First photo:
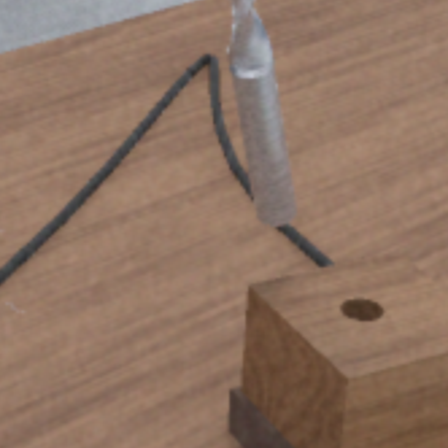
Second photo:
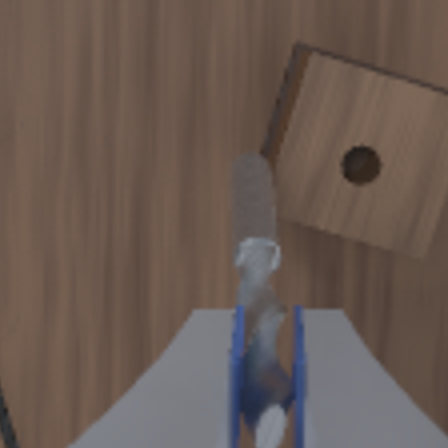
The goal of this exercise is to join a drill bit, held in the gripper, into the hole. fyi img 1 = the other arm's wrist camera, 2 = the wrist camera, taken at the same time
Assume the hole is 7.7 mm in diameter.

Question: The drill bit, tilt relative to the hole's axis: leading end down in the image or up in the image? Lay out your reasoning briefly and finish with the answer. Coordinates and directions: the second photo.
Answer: Leading end at (250, 170)
50 mm back along its center line: (261, 319)
If it were straight, that would be at (259, 216)
The difference has a component of 107.1 px down in the image
At about 7.18 px/mm, that's 107.1 / 7.18 = 14.9 mm
Its rear end leans asin(14.9 / 50) = 17° that way, so its leading end points up in the image
=> up
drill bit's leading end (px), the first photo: (277, 215)
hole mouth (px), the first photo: (362, 309)
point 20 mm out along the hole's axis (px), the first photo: (373, 206)
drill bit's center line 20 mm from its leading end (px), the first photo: (262, 126)
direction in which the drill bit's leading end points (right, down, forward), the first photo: [0.15, 0.71, 0.69]
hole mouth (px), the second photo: (361, 165)
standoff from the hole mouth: 9.7 mm
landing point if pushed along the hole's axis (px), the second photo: (248, 163)
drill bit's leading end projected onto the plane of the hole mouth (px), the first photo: (273, 263)
